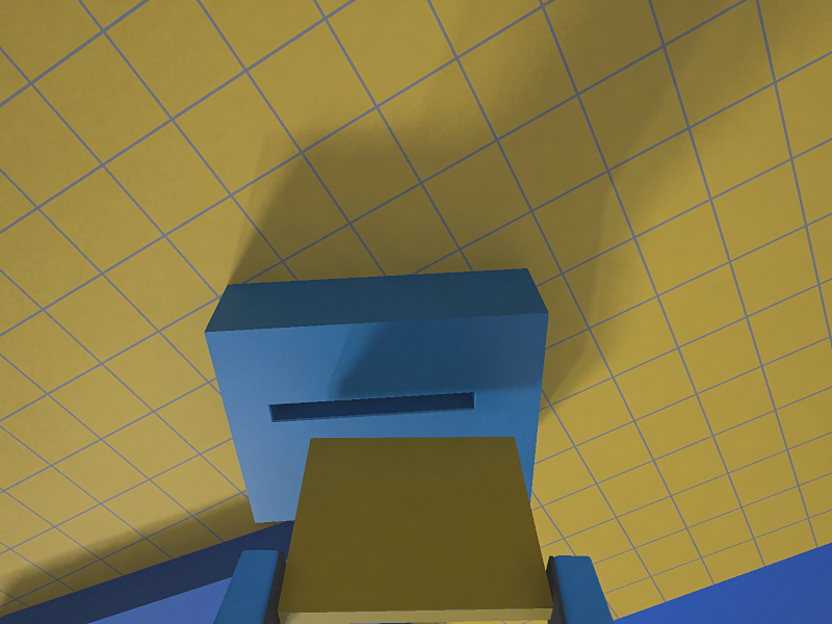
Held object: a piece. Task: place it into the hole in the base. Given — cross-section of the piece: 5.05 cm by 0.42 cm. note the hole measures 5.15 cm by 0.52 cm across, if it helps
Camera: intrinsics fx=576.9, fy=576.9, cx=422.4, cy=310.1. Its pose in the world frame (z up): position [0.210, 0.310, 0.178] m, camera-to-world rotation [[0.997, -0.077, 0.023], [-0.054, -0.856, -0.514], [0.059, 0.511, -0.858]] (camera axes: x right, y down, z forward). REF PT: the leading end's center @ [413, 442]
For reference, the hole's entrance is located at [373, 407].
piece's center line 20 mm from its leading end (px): [414, 508]
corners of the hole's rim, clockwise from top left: [269, 405], [474, 392], [474, 408], [273, 421]
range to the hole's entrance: 14.9 cm
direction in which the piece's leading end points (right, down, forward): [-0.03, -0.52, 0.85]
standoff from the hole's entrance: 7.0 mm
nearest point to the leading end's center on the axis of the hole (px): [373, 426]
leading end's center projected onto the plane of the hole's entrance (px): [411, 423]
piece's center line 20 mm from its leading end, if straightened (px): [417, 507]
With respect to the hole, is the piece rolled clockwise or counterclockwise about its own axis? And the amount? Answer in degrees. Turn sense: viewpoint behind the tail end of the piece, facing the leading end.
3° clockwise
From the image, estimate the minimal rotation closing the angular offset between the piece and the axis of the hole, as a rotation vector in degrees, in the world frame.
[-1, 2, 0]
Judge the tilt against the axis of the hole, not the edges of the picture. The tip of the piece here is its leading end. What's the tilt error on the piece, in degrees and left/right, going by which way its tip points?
2° right
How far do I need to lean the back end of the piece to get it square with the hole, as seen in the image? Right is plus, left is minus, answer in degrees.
2°
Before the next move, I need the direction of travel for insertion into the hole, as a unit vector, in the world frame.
[0.00, 0.00, -1.00]
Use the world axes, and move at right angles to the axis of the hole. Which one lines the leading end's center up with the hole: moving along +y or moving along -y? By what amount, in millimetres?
6.6 mm +y
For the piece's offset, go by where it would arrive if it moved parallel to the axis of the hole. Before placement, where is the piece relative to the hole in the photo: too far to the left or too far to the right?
It's too far to the right.
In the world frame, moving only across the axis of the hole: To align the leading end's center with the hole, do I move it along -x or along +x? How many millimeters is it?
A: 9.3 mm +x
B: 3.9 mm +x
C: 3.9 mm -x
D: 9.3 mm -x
D
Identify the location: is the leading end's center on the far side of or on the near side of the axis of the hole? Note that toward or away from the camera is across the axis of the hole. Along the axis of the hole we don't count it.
far side
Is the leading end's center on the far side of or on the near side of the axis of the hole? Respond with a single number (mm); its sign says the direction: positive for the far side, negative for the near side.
+6.0
